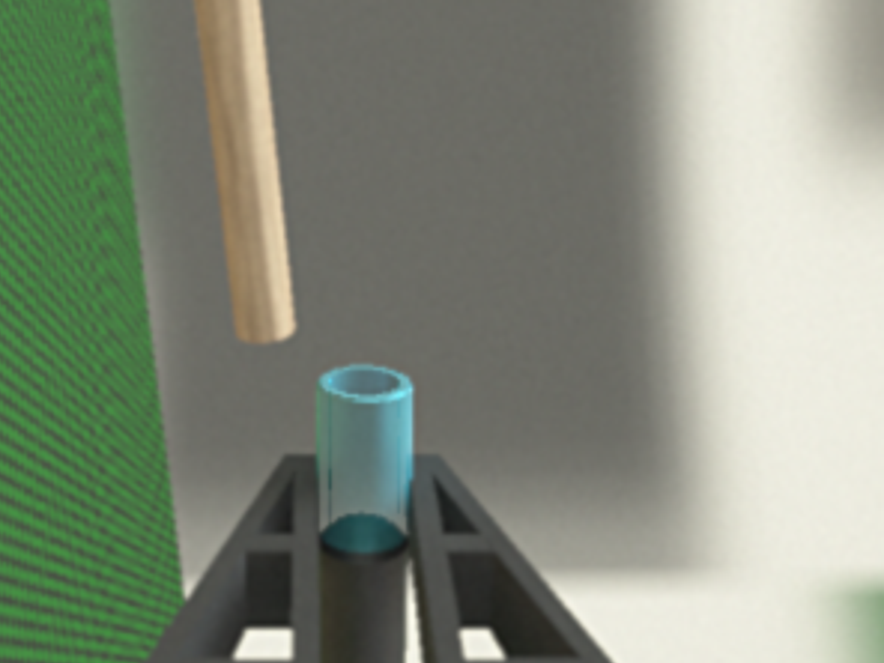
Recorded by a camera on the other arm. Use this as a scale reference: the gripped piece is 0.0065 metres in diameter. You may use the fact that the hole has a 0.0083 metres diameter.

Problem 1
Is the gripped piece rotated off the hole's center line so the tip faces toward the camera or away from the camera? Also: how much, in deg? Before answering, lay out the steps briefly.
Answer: If it were straight, the gripped piece would be seen about 71° from end-on
It's seen about 66° from end-on
Its back end leans 71 - 66 = 5° toward the camera, so its tip points away from the camera
Answer: Away, 5 degrees

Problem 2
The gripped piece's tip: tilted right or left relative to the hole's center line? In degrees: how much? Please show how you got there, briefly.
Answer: Tip at (265, 330)
30 mm back along its center line: (234, 64)
If it were straight, that would be at (263, 59)
The difference has a component of 27.5 px left
At about 9.55 px/mm, that's 27.5 / 9.55 = 2.9 mm
Its back end leans asin(2.9 / 30) = 6° that way, so its tip points right
Answer: Right, 6 degrees

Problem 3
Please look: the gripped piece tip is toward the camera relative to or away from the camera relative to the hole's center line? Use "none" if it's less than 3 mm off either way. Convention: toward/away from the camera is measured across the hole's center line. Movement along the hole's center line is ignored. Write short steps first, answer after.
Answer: Tip at (265, 330), hole at (364, 381)
Gap along the axis ≈ 8.4 mm
Pushed straight in, it lands at (265, 402)
Its miss has a component of 20.5 px toward the camera
Scale that way ≈ 3.33 px/mm
Offset = 20.5 / 3.33 = 6.2 mm
Answer: Toward
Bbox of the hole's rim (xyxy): [329, 368, 399, 395]
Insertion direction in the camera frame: [0.00, 0.98, 0.19]
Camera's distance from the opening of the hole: 14.4 cm
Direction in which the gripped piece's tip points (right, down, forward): [0.10, 0.96, 0.28]
